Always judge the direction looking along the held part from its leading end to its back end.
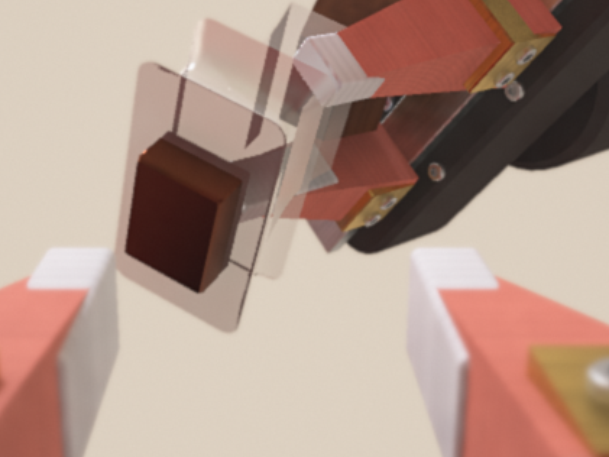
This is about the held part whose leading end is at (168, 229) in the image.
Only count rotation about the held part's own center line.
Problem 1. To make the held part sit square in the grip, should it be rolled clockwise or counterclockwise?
clockwise

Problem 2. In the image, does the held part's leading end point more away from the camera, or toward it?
toward

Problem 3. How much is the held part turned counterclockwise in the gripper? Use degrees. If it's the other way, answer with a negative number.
17.6
